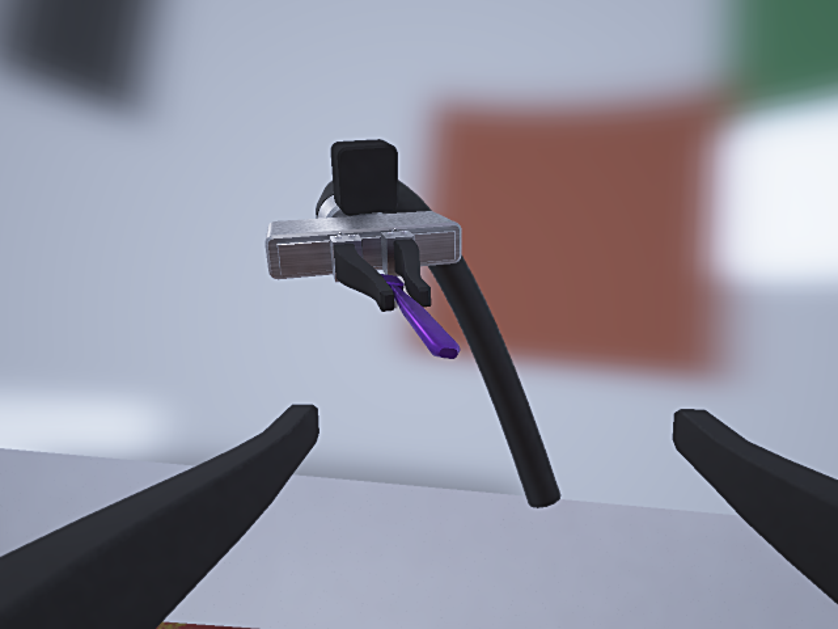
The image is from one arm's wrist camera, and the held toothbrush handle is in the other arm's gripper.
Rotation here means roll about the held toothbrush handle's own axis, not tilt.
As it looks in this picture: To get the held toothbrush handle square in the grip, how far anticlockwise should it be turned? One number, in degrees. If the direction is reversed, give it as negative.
14
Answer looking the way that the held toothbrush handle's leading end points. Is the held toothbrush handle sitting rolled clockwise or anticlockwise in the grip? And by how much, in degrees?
anticlockwise, 14°
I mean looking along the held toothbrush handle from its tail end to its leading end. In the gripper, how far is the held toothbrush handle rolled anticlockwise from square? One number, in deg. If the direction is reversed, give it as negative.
14
